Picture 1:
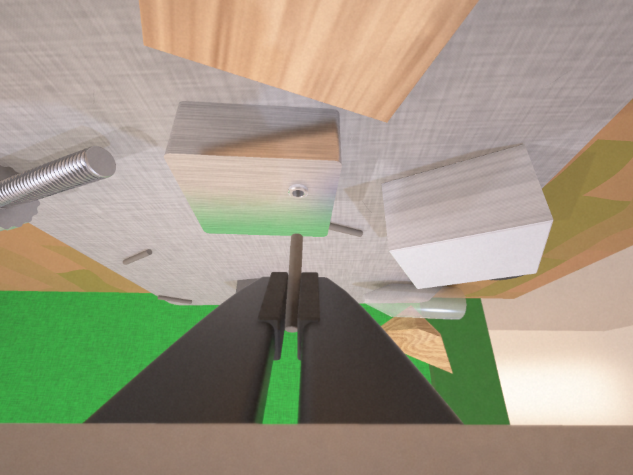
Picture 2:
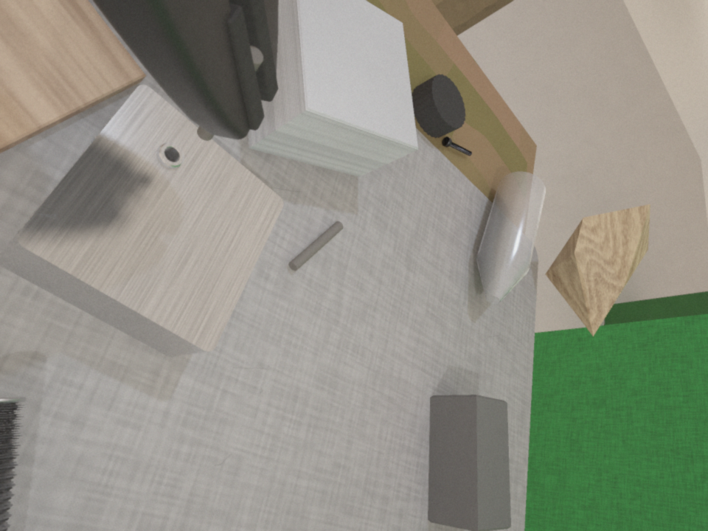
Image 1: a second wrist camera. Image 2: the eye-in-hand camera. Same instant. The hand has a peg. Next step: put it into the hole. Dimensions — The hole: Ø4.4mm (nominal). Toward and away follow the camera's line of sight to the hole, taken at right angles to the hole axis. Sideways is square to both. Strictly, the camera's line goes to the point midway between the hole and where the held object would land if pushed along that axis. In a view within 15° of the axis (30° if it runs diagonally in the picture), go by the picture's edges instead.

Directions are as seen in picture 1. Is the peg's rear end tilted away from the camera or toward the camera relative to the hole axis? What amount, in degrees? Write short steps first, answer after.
If it were straight, the peg would be seen about 63° from end-on
It's seen about 52° from end-on
Its rear end leans 63 - 52 = 11° toward the camera, so its tip points away from the camera
Answer: Toward, 11 degrees
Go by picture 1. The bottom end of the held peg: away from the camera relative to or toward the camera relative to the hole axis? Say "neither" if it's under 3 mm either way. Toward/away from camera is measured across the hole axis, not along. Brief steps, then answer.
Picture 1: tip at (296, 236), hole at (298, 193)
Picture 2: tip at (204, 133), hole at (172, 154)
Let g be the gap along the axis, d the offset away from picture 1's camera, and s the offset to the right in picture 1
s ≈ 0.1 mm
In picture 1 it looks 14.7 mm out along the axis: 0.83 g + 0.56 d = 14.7
In picture 2 it looks 1.1 mm across the axis (down is positive): 0.98 d - 0.22 s = 1.1
Solving: g = 16.9 mm, d = 1.1 mm
Answer: neither
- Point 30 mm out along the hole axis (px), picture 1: (295, 271)
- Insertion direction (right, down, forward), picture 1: [0.00, -0.89, 0.45]
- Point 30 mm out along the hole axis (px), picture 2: (226, 109)
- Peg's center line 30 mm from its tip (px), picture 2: (248, 63)
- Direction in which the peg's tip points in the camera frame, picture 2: [-0.54, 0.29, 0.79]
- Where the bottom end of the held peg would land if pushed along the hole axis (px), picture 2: (175, 156)
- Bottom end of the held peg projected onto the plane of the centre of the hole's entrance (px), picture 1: (298, 195)
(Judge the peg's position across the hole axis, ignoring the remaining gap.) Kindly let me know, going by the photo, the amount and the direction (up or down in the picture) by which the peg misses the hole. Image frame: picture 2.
Down, 1.1 mm
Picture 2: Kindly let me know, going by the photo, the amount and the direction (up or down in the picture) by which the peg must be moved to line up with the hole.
Up, 1.1 mm
